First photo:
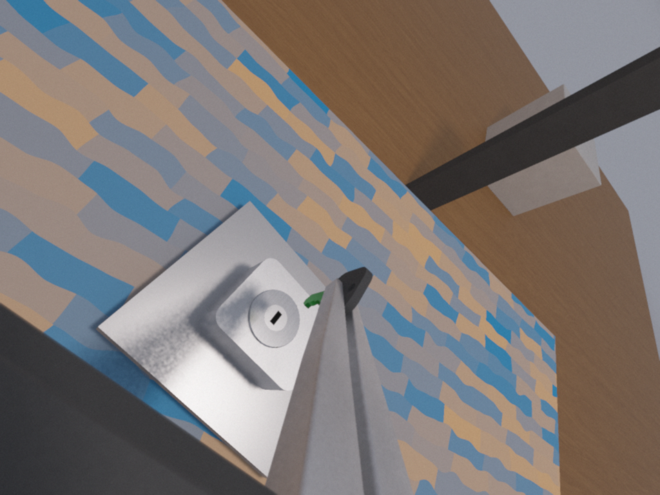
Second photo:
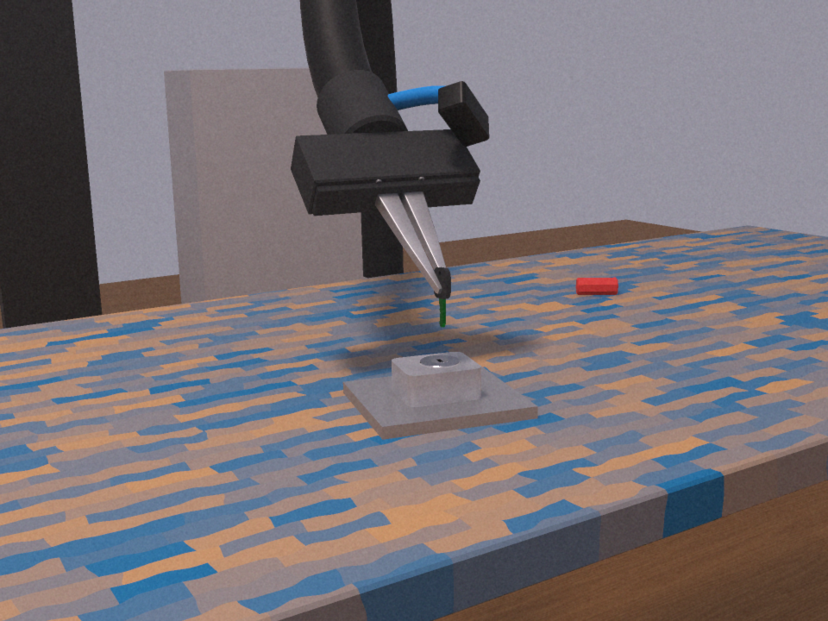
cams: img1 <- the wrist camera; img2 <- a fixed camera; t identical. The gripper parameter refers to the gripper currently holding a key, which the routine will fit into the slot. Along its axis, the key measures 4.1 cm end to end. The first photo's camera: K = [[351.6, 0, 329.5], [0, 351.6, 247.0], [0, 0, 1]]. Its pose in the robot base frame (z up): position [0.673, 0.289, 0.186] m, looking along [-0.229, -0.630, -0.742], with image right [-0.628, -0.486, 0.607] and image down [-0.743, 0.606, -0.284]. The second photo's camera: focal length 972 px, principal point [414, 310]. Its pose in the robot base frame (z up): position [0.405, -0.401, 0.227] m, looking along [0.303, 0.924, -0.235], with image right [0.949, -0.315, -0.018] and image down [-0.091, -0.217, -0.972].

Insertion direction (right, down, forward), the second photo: [0.02, 0.97, 0.23]
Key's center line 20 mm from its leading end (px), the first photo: [329, 296]
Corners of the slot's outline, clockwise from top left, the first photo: [278, 310], [282, 314], [273, 325], [269, 321]
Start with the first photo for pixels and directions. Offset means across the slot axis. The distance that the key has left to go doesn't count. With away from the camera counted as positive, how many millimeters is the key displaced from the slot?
2.2 mm
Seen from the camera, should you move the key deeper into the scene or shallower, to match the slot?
Shallower
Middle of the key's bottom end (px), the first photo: [306, 302]
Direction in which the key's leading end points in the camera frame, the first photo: [-0.52, 0.25, 0.82]
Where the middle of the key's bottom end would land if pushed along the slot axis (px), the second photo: [442, 361]
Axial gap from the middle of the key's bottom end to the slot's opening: 25.0 mm
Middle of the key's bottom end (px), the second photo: [442, 327]
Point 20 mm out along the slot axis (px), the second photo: [439, 333]
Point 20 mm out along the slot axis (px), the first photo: [297, 311]
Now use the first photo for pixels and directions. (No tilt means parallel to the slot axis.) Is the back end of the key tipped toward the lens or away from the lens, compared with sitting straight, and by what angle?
Toward the lens, 7°
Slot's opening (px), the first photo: [276, 317]
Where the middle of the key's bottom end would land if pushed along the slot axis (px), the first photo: [278, 311]
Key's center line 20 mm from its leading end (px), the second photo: [442, 298]
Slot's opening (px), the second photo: [439, 360]
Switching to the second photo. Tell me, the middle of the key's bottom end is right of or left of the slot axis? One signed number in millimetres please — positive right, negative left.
+2.2
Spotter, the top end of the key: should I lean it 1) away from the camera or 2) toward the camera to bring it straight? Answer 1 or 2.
2
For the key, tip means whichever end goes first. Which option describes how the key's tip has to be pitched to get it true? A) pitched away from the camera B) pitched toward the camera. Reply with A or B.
A
